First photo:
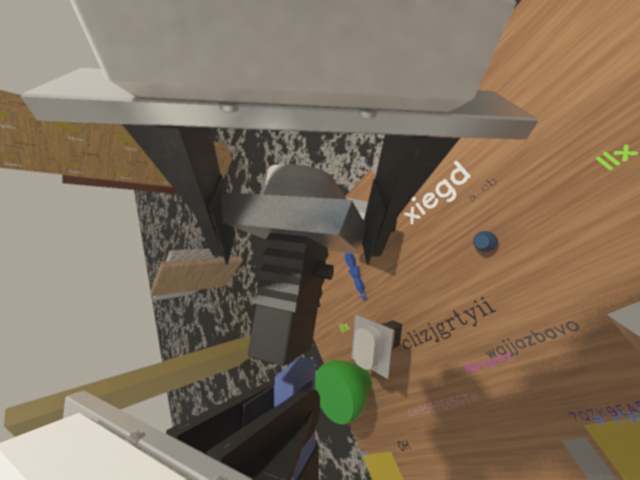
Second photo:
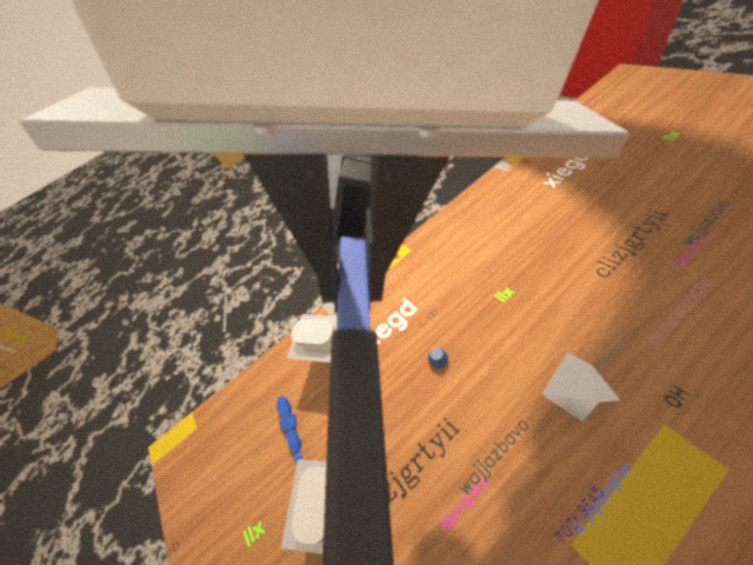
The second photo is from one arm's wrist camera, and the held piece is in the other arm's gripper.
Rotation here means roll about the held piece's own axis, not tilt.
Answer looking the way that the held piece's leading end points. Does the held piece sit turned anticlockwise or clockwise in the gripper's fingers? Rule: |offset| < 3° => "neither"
clockwise
